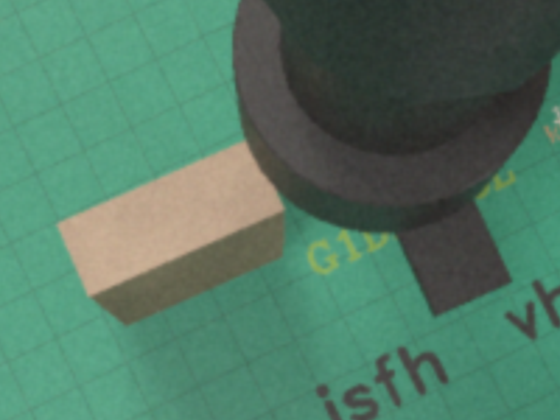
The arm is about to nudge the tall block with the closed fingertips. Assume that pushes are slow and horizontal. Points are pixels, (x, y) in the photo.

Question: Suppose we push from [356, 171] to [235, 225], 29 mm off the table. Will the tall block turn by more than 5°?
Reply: No.
